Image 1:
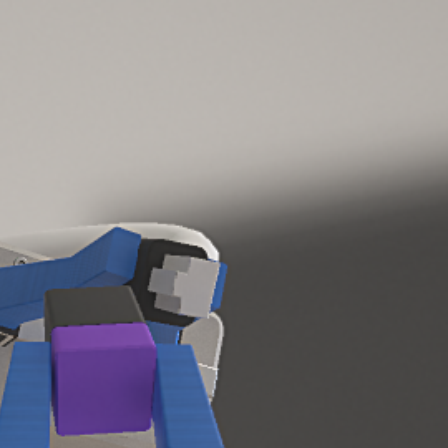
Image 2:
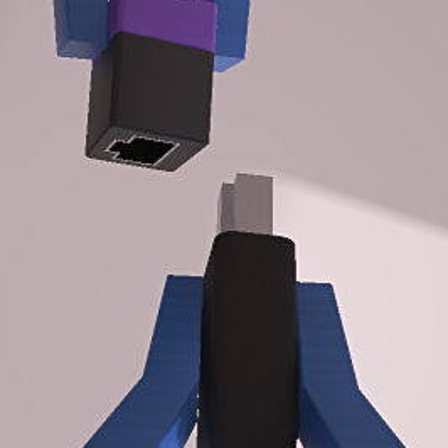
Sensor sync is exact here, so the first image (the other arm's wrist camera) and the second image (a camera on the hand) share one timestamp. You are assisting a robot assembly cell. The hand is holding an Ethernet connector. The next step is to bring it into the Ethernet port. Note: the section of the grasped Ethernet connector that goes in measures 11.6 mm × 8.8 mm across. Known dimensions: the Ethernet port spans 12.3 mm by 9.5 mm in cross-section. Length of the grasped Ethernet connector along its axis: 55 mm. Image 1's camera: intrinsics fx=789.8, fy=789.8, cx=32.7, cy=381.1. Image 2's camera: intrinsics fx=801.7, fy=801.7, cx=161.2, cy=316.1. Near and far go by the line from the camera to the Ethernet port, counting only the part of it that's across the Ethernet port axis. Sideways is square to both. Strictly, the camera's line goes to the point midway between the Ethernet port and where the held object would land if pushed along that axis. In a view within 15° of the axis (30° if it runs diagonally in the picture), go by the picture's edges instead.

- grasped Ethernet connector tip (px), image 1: (199, 288)
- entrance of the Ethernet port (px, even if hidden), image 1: (87, 327)
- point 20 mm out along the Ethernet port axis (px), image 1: (76, 286)
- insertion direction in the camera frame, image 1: [0.07, 0.52, -0.85]
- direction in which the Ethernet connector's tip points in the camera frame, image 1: [0.18, 0.18, -0.97]
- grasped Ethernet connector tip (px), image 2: (248, 193)
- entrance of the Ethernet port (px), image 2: (144, 151)
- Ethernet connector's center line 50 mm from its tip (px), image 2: (245, 444)
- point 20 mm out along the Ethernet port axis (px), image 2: (137, 264)
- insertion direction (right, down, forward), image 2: [0.06, -0.99, 0.13]
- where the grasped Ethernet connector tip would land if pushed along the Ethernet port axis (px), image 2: (249, 181)
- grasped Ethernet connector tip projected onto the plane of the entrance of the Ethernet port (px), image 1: (202, 293)

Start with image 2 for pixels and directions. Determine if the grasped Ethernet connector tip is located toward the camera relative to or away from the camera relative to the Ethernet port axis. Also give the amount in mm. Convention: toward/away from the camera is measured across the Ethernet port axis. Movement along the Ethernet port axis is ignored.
away, 14.1 mm

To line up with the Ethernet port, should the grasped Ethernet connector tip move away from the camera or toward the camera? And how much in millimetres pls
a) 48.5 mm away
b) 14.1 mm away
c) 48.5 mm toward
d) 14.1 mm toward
d

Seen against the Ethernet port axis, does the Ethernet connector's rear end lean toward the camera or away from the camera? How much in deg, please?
toward, 21°

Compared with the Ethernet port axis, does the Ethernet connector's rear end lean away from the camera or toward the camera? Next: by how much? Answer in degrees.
toward, 21°

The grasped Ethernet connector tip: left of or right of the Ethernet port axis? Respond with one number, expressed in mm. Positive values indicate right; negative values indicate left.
19.2

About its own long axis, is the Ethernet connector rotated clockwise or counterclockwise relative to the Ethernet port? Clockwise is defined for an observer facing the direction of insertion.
counterclockwise

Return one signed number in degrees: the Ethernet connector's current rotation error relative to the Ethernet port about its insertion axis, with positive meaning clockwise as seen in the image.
-15
